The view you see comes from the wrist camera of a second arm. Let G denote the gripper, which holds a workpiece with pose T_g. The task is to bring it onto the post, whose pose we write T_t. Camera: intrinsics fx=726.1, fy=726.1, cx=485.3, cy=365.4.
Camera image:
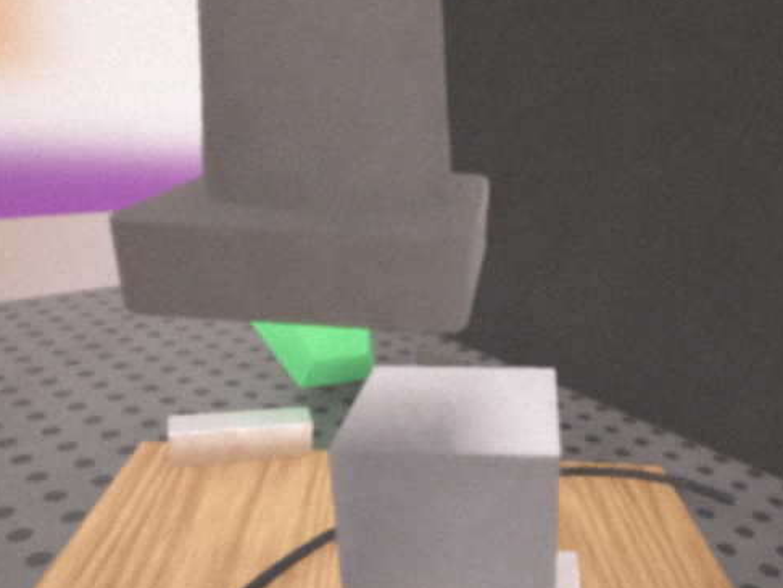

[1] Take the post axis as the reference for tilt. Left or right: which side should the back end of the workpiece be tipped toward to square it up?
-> Left

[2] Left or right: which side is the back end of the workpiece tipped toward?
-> Right

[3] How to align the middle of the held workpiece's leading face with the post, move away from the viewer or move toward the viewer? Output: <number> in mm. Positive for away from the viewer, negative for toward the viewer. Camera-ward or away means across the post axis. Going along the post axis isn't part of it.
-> -12.7

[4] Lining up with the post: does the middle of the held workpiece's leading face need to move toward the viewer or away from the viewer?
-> Toward

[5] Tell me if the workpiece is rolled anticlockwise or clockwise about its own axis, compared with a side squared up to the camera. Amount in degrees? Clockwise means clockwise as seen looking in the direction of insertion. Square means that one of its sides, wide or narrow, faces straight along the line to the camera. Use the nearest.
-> 15 degrees clockwise

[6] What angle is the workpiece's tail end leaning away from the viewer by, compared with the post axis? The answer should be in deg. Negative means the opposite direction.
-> -4
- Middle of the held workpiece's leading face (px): (332, 272)
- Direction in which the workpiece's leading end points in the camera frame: [-0.04, 0.91, 0.42]
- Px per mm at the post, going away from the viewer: 4.2
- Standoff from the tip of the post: 11.1 mm
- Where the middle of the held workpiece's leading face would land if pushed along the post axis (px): (340, 366)
